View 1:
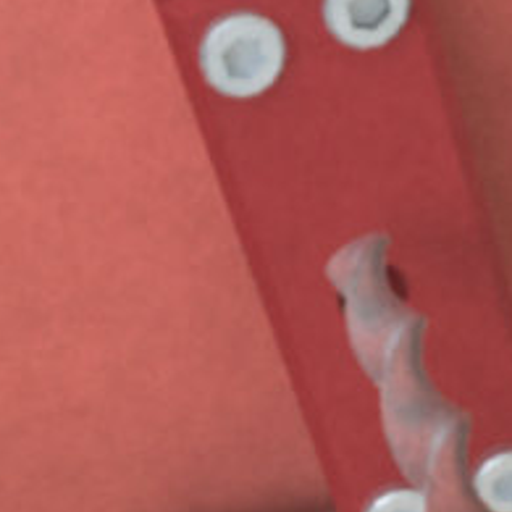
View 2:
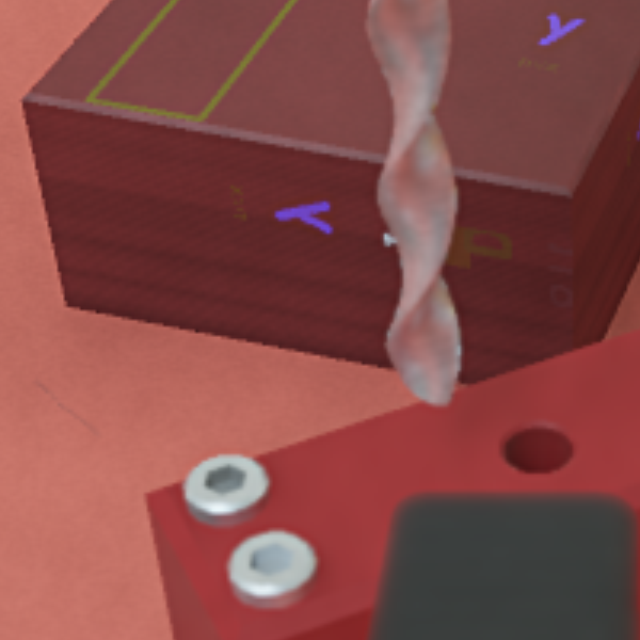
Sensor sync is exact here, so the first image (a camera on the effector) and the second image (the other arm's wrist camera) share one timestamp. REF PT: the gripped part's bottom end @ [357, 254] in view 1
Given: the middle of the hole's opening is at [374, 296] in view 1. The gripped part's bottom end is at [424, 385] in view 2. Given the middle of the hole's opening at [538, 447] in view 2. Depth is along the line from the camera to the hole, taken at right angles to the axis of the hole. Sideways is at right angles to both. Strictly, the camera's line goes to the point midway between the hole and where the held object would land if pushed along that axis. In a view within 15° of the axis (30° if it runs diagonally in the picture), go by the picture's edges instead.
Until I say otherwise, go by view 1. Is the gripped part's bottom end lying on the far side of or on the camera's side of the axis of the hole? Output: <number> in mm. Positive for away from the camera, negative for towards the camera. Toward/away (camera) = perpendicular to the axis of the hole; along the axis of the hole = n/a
-10.0

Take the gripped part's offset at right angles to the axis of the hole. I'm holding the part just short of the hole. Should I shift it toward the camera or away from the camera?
I should shift it away from the camera.

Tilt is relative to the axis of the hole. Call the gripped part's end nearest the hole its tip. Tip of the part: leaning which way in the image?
Right

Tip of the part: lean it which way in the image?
Left
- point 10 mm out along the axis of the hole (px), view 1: [399, 348]
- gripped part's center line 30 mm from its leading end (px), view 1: [439, 454]
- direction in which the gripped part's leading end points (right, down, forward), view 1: [0.00, -0.54, 0.84]
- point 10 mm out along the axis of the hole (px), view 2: [535, 354]
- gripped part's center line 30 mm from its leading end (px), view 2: [409, 54]
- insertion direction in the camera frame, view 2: [-0.02, 0.74, 0.67]
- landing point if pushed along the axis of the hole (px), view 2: [432, 492]
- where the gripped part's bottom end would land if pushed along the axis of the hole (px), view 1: [330, 198]

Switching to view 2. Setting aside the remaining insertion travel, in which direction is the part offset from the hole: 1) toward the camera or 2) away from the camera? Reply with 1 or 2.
1

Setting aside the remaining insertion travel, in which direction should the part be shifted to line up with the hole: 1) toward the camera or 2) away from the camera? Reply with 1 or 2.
2
